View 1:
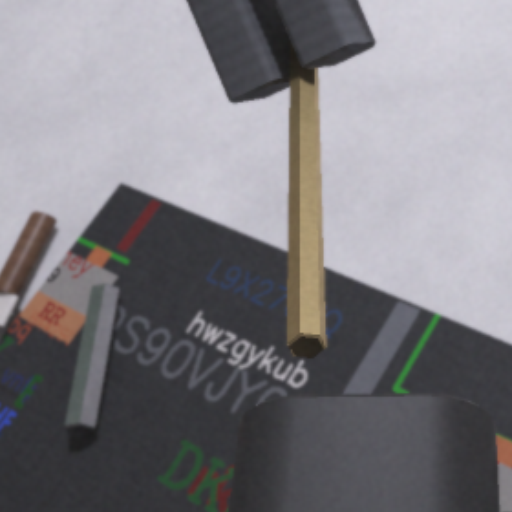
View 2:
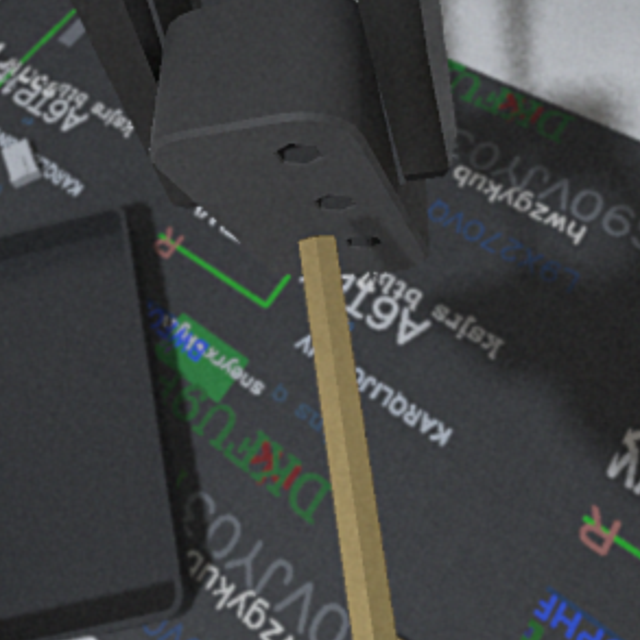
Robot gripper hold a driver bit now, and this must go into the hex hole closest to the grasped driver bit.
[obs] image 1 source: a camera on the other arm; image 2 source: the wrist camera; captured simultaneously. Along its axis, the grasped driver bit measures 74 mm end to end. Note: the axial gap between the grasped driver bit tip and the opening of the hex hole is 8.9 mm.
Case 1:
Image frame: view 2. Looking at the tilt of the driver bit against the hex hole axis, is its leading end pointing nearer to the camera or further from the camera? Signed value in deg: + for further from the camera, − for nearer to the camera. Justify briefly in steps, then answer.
If it were straight, the driver bit would be seen about 68° from end-on
It's seen about 77° from end-on
Its back end leans 77 - 68 = 9° further from the camera, so its leading end points nearer to the camera
=> -9
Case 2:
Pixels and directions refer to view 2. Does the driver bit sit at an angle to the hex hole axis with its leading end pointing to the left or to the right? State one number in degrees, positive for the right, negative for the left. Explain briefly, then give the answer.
Leading end at (317, 238)
30 mm back along its center line: (368, 591)
If it were straight, that would be at (308, 598)
The difference has a component of 63.3 px to the right
At about 12.85 px/mm, that's 63.3 / 12.85 = 4.9 mm
Its back end leans asin(4.9 / 30) = 9° that way, so its leading end points to the left
=> -9
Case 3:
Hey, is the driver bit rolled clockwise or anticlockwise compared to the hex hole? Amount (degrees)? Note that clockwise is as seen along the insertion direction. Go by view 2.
13° clockwise
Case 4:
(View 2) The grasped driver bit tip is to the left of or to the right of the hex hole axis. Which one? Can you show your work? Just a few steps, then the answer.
Leading end at (317, 238), hex hole at (298, 155)
Gap along the axis ≈ 8.9 mm
Pushed straight in, it lands at (319, 157)
Its miss has a component of 20.5 px to the right
Scale that way ≈ 10.03 px/mm
Offset = 20.5 / 10.03 = 2.0 mm
=> right
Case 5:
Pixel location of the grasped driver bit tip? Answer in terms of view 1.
(306, 347)
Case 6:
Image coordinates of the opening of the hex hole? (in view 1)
(318, 428)
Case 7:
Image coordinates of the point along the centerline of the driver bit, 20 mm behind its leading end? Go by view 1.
(305, 211)
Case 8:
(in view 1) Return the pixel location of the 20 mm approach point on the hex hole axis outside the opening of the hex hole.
(331, 247)
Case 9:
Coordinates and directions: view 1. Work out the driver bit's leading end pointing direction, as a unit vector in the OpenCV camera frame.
[0.09, 0.59, -0.80]
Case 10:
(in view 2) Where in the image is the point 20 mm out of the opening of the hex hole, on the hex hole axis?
(291, 352)
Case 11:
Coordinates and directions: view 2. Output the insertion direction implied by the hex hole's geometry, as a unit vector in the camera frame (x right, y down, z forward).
[0.09, -0.89, 0.44]
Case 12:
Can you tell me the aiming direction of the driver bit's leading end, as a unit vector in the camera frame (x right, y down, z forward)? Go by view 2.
[-0.09, -0.94, 0.32]
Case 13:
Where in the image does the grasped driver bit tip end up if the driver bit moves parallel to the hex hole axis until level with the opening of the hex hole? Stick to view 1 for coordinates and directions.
(299, 433)
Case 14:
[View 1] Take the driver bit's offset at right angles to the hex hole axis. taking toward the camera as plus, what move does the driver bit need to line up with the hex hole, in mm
+1.2 mm
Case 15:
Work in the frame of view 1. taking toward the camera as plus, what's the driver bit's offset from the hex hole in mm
-1.2 mm
